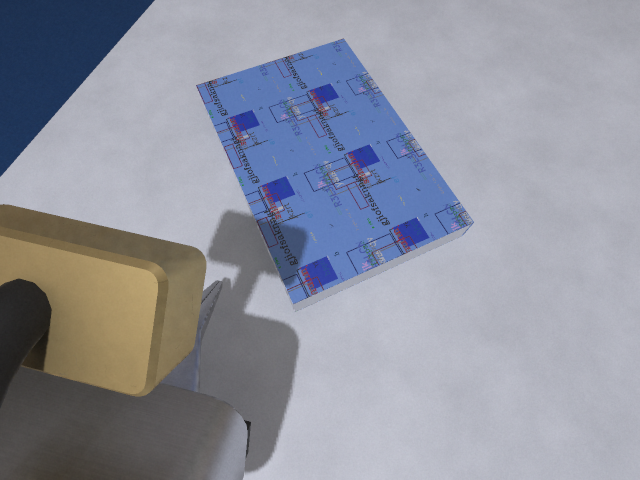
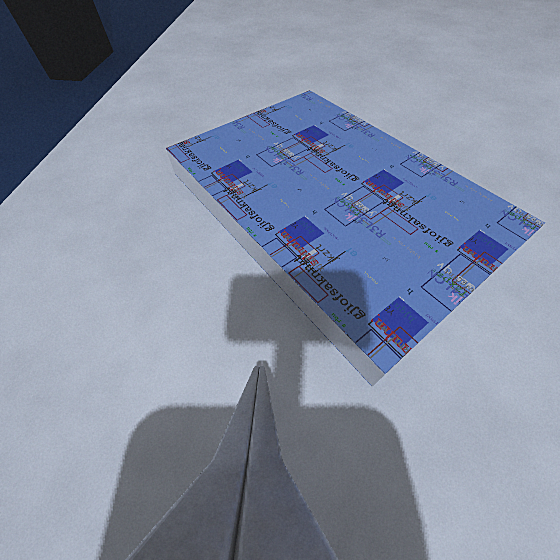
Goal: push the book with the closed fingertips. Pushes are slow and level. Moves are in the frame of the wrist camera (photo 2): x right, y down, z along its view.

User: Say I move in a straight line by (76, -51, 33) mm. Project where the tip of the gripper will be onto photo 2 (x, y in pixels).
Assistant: (399, 259)

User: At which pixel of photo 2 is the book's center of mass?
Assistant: (331, 195)

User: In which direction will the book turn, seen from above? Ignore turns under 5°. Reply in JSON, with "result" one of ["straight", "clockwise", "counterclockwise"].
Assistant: {"result": "counterclockwise"}

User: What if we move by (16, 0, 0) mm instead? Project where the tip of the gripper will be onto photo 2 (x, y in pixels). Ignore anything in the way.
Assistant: (294, 369)
